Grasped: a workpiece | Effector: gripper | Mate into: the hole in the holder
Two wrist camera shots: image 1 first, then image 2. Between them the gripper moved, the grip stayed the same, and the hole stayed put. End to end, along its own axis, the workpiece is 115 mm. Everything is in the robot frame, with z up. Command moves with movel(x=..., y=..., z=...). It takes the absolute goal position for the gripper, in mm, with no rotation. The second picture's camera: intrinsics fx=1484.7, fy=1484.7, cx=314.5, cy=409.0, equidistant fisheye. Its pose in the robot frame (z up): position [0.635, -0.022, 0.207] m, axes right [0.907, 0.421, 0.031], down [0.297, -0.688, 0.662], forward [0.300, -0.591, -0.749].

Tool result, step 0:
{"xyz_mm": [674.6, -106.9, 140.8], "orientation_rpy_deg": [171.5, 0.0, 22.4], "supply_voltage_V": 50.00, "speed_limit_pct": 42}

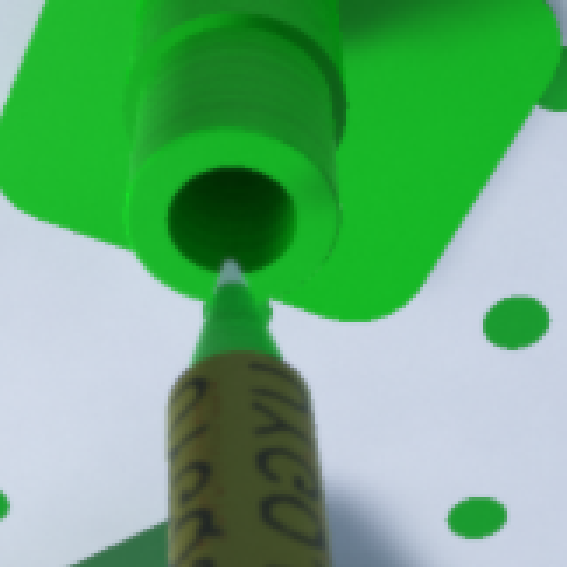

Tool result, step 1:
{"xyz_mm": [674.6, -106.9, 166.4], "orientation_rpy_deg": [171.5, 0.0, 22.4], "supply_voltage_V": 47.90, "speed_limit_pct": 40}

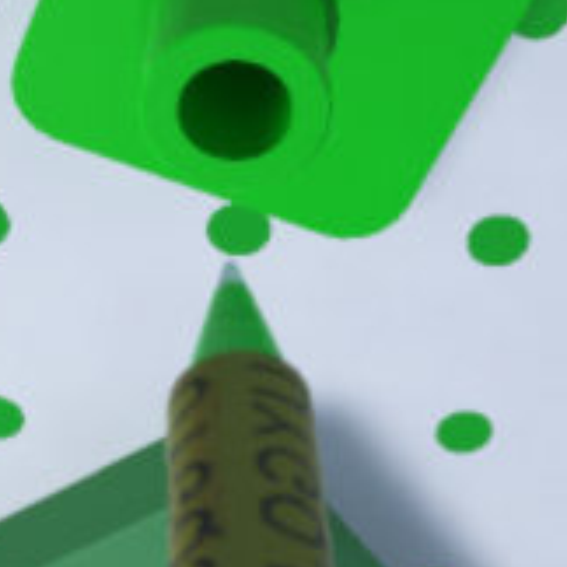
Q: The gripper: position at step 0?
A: [674.6, -106.9, 140.8]
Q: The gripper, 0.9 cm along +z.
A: movel(x=674.6, y=-106.9, z=175.4)
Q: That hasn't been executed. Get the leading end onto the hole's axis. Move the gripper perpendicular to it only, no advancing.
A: movel(x=674.8, y=-107.2, z=166.4)
